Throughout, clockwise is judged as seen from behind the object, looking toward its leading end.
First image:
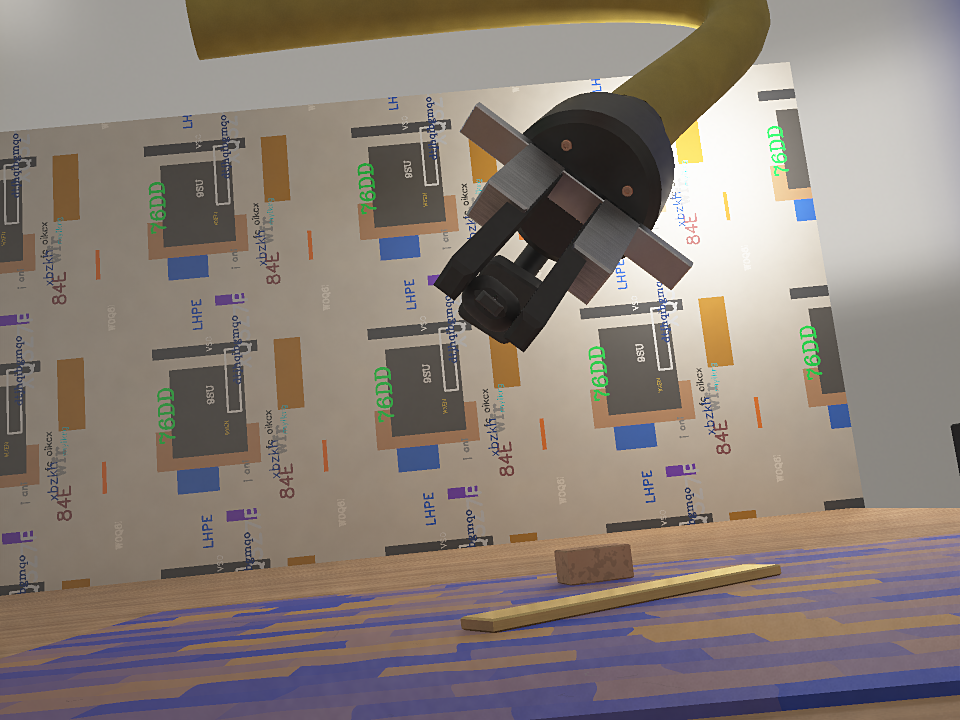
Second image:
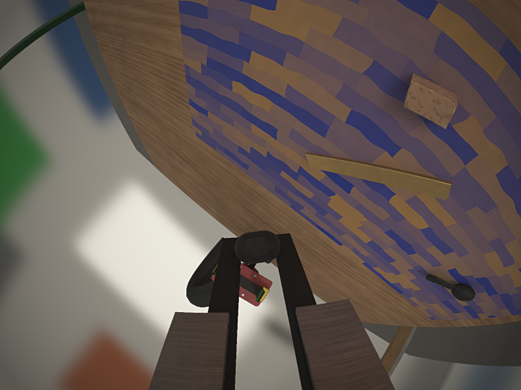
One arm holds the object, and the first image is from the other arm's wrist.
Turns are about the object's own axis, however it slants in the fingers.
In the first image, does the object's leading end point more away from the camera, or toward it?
toward
